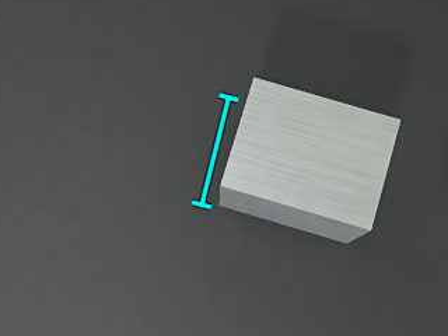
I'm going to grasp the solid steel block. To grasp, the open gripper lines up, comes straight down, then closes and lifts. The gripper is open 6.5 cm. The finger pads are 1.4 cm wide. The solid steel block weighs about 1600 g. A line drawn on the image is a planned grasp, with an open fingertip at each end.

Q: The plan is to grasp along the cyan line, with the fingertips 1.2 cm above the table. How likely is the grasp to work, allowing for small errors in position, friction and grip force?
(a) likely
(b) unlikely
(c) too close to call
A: b
